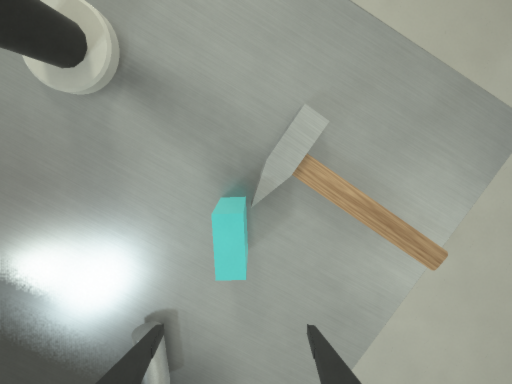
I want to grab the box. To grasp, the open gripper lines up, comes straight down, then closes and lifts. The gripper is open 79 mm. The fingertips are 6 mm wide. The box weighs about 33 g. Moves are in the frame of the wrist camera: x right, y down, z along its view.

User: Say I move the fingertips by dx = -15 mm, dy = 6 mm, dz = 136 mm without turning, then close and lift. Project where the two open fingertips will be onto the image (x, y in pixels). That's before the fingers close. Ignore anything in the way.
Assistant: [191, 271] and [269, 271]

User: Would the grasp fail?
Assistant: Yes.

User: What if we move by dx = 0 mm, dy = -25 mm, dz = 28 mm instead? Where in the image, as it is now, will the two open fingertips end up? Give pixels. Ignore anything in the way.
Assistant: [177, 270] and [298, 270]

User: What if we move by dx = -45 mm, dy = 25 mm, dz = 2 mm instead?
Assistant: [85, 369] and [226, 370]

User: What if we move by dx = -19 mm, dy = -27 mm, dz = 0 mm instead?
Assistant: [130, 280] and [273, 280]

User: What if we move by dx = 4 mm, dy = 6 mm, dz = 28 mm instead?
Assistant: [183, 317] and [304, 318]

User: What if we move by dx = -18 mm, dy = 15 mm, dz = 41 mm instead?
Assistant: [157, 322] and [270, 322]

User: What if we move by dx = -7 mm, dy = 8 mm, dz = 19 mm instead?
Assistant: [162, 326] and [290, 327]

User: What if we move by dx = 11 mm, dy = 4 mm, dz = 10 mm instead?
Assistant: [188, 326] and [322, 326]

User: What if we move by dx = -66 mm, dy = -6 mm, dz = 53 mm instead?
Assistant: [97, 286] and [205, 286]
